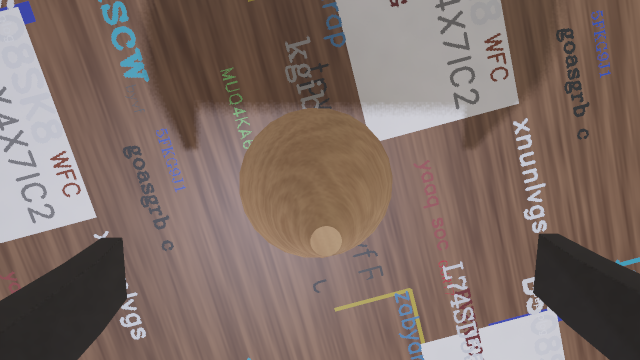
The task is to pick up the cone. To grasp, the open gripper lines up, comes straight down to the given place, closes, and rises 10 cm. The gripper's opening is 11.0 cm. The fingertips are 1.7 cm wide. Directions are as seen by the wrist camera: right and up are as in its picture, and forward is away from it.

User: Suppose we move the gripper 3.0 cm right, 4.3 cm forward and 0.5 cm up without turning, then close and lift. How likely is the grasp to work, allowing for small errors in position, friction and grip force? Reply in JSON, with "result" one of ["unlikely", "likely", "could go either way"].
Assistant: {"result": "likely"}

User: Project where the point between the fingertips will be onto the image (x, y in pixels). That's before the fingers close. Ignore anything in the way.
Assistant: (417, 232)

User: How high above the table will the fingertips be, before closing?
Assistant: 5.5 cm

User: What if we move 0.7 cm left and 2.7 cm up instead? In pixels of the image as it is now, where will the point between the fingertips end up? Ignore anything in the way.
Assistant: (306, 164)

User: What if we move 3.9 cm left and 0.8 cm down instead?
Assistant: (186, 295)

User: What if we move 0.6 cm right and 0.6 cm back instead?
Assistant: (357, 270)
